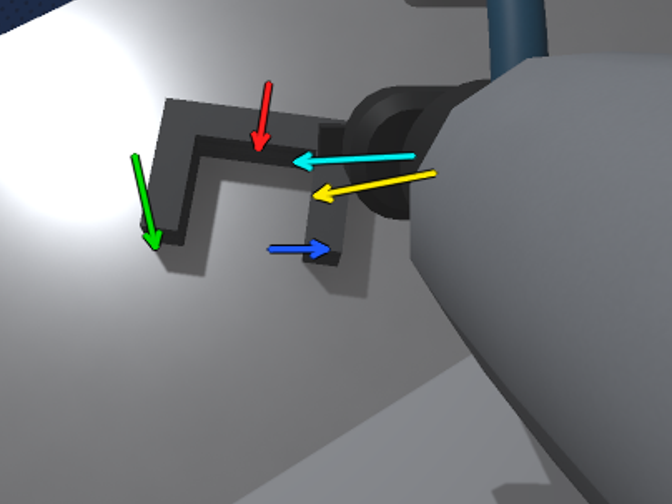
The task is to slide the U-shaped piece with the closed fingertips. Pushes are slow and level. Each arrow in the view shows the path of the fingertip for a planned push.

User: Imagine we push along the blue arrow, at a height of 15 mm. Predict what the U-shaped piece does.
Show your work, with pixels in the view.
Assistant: The push goes from (270, 249) to (326, 249).
In the view, it goes mostly right.
The center of mass is at (254, 168).
The push's line passes below the center of mass.
Pushing right, below the center of mass, turns it counterclockwise.
Answer: It slides, and turns counterclockwise by about 10° (seen from above).
